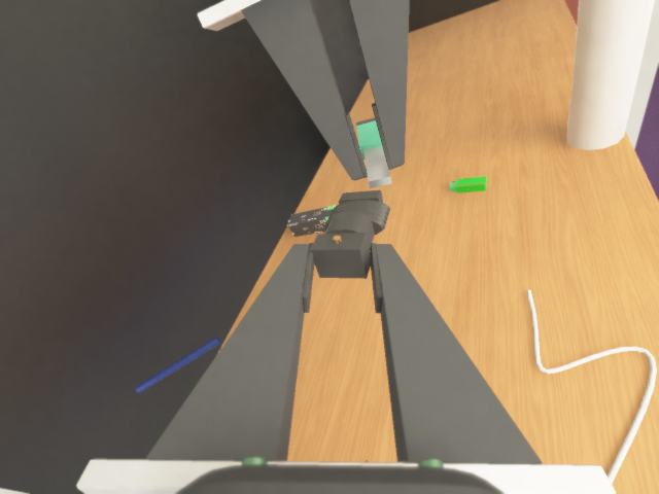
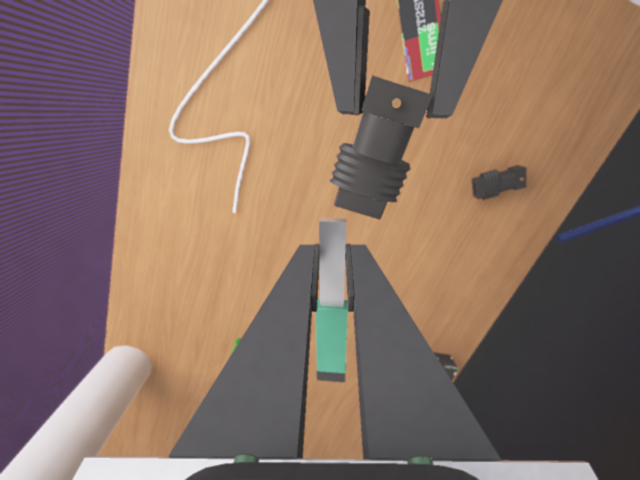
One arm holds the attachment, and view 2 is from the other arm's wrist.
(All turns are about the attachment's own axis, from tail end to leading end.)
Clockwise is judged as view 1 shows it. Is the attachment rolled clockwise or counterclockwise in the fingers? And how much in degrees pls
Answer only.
counterclockwise, 13.2°

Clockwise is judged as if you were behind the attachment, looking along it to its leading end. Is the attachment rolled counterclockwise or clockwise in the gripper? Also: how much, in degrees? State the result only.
counterclockwise, 13.2°
